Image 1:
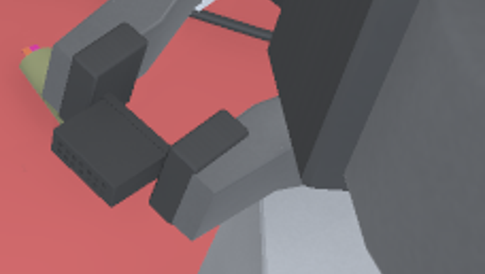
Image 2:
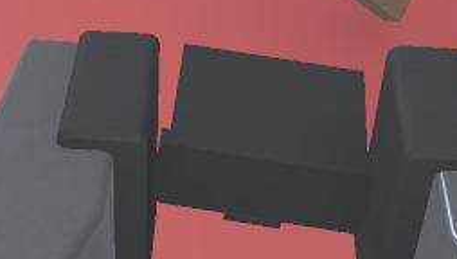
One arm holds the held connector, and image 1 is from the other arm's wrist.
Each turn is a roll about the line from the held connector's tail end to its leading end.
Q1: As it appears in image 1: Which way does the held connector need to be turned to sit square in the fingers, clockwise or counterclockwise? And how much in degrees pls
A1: clockwise, 6°
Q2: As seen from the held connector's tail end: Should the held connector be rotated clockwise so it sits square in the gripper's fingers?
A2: no
